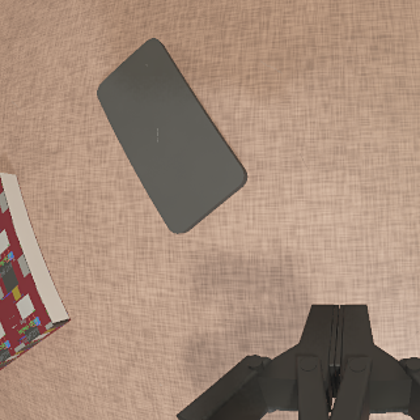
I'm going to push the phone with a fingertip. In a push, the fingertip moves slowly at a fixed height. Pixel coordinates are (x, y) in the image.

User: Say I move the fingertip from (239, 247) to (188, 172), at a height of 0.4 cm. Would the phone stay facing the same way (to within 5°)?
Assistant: Yes.
